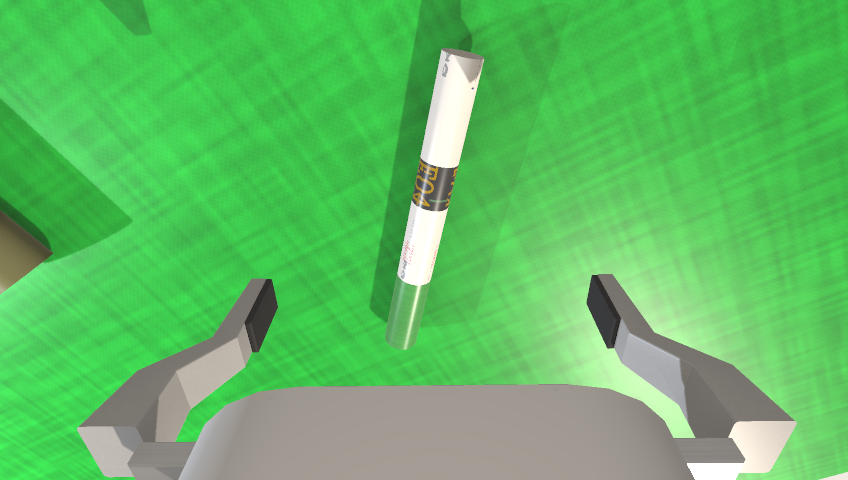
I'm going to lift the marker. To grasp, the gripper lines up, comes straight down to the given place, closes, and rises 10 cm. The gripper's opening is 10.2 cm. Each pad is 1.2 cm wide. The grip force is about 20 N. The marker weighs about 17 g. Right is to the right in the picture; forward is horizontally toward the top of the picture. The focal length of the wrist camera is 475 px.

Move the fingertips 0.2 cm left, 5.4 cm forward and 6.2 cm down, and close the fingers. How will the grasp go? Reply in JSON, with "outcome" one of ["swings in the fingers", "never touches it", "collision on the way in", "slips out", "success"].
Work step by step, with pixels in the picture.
Open fingertips: [292, 80] and [560, 75]
Their height above the table: 0.5 cm
Way in: clear.
The fingers overlap it by 1.1 cm from their tips.
Width at the pads: 1.6 cm
Once gripped, the pads press on it head-on.
Weight: about 17 g
Center of mass: [426, 220], 6.1 cm horizontally from the middle of where it's gripped
The pads can hold that.
Answer: {"outcome": "success"}
